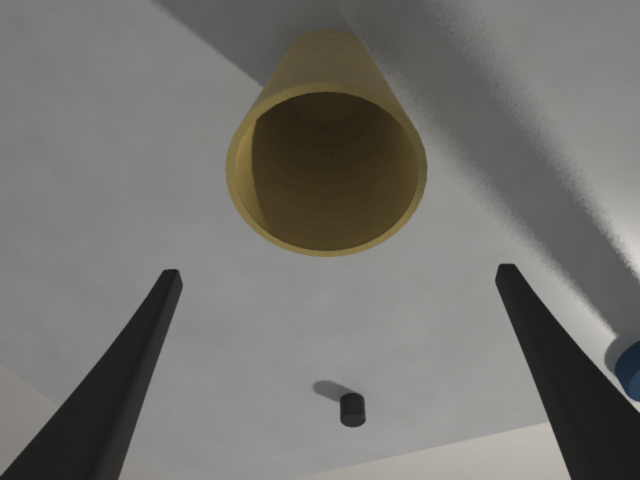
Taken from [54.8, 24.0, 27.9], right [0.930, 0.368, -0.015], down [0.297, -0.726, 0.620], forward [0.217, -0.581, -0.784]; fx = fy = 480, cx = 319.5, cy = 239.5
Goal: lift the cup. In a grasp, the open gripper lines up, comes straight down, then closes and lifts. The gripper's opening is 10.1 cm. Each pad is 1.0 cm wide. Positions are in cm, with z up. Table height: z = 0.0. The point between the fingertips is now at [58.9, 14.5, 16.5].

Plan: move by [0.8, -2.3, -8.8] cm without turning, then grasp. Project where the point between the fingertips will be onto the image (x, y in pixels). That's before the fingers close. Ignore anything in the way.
[332, 191]

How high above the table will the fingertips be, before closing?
7.7 cm

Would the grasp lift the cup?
No.

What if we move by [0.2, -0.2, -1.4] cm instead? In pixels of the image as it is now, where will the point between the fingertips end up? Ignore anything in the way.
[339, 253]

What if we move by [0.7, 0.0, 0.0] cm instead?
[357, 281]

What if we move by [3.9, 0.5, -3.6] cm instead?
[433, 231]

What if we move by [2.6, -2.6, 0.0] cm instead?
[375, 345]

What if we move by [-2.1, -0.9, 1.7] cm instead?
[259, 314]

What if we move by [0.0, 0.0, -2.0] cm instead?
[336, 237]

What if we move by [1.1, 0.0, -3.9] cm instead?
[362, 215]
